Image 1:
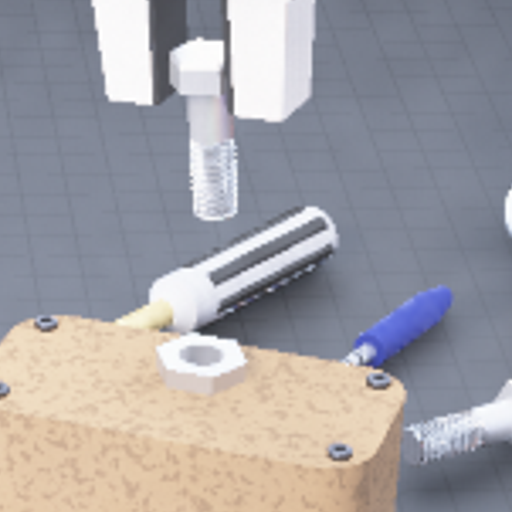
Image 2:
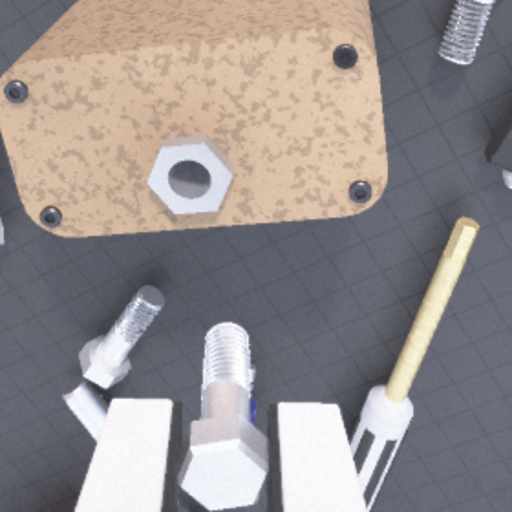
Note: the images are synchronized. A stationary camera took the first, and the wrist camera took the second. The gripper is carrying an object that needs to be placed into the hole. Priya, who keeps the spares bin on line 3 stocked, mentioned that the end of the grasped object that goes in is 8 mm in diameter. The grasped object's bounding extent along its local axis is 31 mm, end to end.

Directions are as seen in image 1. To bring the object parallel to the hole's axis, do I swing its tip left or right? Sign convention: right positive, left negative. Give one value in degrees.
-5.9

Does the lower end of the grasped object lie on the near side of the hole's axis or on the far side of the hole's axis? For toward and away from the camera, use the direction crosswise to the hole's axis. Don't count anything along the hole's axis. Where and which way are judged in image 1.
far side

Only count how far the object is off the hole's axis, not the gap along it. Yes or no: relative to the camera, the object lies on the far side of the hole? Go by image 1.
Yes

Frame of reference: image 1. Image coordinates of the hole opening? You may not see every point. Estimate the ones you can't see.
(201, 354)

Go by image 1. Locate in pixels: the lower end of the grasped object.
(216, 212)

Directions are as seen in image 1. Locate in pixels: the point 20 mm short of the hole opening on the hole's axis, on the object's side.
(207, 252)

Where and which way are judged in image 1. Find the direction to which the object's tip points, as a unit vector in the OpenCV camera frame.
[0.10, 0.87, 0.48]

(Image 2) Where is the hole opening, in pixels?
(189, 179)

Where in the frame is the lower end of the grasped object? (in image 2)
(227, 339)

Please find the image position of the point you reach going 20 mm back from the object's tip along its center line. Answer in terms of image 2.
(225, 423)

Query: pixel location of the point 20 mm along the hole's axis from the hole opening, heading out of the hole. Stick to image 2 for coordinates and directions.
(169, 239)

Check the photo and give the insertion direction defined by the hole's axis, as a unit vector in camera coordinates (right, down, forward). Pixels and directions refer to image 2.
[0.11, -0.39, 0.92]

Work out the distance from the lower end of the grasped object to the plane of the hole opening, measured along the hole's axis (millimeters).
16.0

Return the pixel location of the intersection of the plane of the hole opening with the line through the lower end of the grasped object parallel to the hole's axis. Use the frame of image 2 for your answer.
(236, 285)

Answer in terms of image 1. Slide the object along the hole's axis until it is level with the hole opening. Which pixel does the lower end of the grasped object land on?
(211, 292)

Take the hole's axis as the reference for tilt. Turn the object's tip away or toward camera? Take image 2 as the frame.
toward

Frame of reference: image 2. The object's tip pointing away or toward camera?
away
